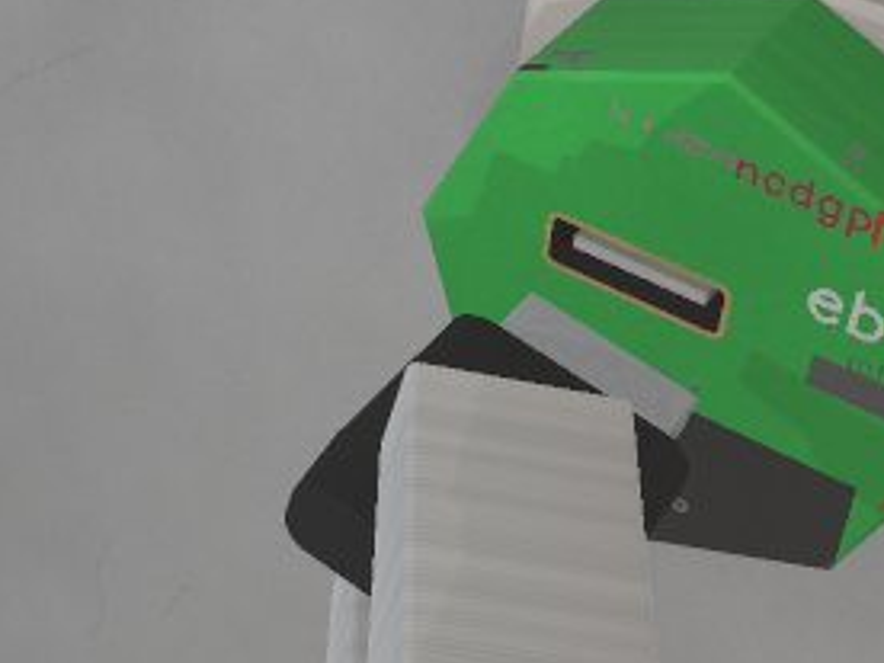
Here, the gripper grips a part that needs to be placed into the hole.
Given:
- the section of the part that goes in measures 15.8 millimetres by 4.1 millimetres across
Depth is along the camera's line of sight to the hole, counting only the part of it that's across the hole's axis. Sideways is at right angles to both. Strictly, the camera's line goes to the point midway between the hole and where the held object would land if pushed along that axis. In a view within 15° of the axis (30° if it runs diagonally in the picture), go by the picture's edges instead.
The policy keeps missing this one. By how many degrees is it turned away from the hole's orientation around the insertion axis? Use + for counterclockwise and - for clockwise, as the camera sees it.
-10°
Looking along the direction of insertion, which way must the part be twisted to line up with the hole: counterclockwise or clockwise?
counterclockwise
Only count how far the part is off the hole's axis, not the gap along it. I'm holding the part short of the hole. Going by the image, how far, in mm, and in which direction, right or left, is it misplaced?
2.9 mm, right
